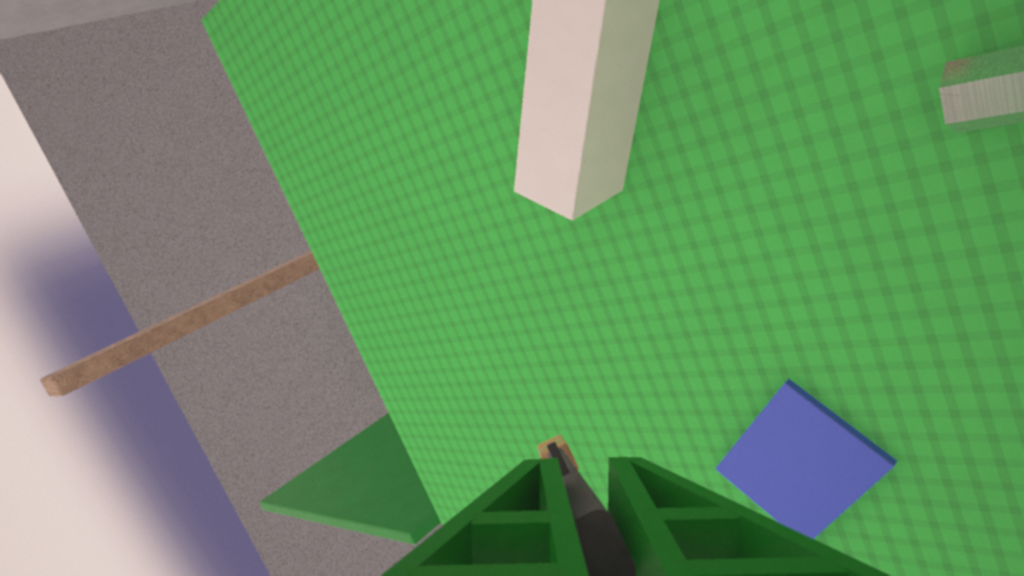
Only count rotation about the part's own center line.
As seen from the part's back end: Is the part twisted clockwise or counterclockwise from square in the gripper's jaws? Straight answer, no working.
Counterclockwise
